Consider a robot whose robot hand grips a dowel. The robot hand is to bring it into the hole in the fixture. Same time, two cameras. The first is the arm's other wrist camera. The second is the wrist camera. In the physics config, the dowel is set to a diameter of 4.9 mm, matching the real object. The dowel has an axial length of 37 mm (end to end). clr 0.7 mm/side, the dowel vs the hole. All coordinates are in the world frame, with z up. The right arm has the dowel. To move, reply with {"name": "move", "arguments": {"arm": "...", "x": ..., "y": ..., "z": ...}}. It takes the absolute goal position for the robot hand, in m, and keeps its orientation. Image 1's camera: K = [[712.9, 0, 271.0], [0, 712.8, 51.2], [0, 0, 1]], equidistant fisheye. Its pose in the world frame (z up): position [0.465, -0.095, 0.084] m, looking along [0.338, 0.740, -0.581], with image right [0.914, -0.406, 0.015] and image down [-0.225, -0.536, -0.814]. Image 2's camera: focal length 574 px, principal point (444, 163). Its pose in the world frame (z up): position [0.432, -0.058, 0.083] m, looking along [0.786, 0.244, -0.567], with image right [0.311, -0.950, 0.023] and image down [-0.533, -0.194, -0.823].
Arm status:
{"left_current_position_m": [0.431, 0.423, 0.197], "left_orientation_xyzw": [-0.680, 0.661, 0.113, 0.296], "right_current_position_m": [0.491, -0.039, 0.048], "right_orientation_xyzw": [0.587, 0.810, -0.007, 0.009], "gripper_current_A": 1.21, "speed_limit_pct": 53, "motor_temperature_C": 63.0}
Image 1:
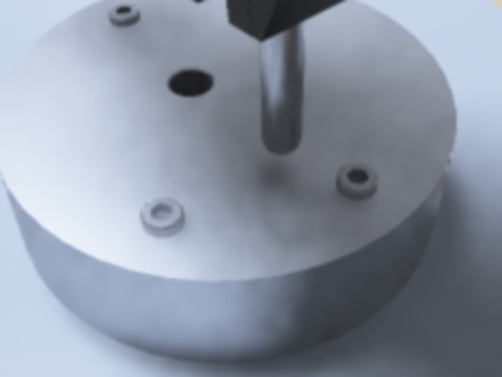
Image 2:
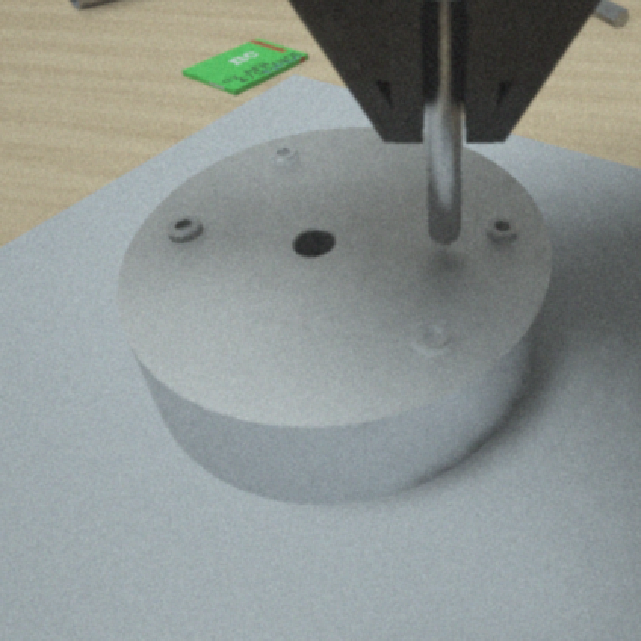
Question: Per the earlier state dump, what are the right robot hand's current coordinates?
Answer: [0.491, -0.039, 0.048]
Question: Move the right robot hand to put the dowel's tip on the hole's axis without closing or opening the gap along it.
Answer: {"name": "move", "arguments": {"arm": "right", "x": 0.486, "y": -0.020, "z": 0.048}}
